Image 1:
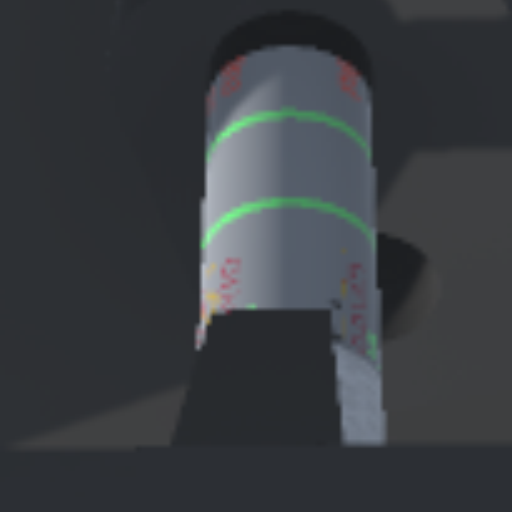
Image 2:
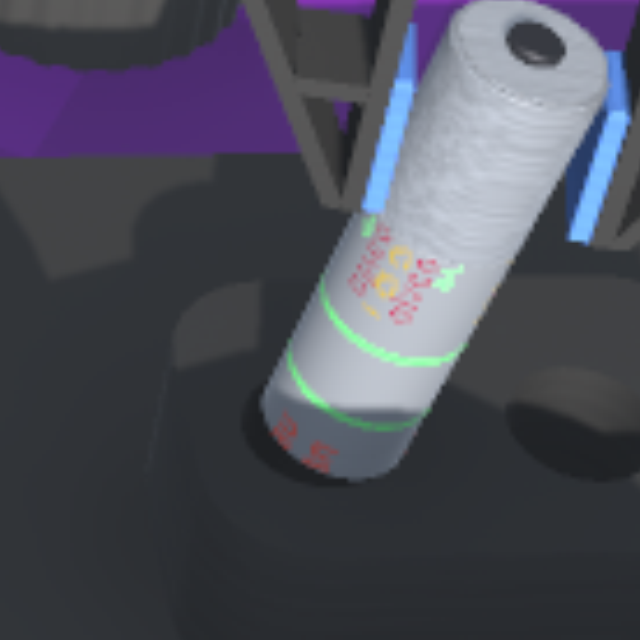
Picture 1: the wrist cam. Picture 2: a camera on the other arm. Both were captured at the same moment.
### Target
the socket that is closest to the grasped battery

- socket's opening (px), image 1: [290, 80]
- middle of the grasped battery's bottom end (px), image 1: [289, 99]
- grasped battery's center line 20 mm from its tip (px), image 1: [289, 282]
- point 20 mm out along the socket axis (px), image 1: [288, 232]
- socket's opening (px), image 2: [317, 429]
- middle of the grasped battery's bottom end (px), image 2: [332, 423]
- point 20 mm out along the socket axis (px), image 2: [354, 284]
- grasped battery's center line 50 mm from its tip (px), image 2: [532, 50]
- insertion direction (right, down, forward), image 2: [-0.02, 0.74, 0.68]
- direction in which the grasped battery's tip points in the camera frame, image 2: [-0.19, 0.70, 0.69]
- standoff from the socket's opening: 1.2 mm
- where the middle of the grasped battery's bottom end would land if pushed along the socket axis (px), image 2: [330, 432]
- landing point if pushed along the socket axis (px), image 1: [289, 91]

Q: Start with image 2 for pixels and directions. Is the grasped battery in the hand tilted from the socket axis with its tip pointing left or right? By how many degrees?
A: left, 10°

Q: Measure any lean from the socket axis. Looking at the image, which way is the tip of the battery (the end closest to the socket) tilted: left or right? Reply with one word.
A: left
